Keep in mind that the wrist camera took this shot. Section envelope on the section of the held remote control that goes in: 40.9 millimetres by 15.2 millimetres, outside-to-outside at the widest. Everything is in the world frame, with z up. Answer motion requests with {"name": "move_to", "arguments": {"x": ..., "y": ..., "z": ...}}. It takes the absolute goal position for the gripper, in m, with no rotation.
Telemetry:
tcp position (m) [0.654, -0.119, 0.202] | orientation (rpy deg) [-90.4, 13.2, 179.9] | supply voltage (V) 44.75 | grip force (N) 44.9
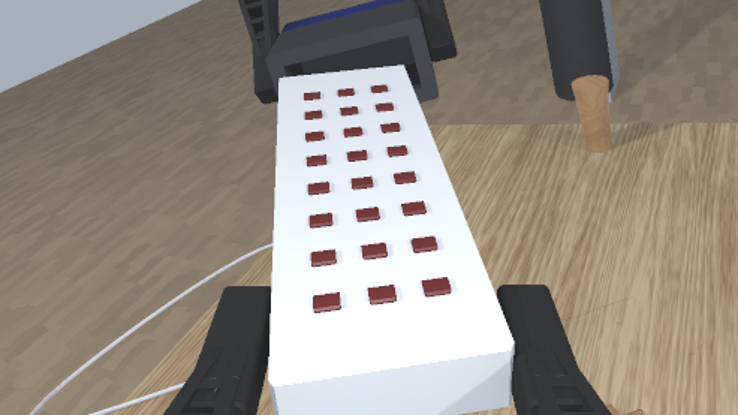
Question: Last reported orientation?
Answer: [-90.4, 13.2, 179.9]
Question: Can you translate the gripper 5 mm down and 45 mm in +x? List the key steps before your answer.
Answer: Now at [0.654, -0.119, 0.202]
Move by [0.045, 0.000, -0.005]
x: 0.654 + 0.045 = 0.699
y: -0.119 + 0.000 = -0.119
z: 0.202 - 0.005 = 0.197
So: {"name": "move_to", "arguments": {"x": 0.699, "y": -0.119, "z": 0.197}}
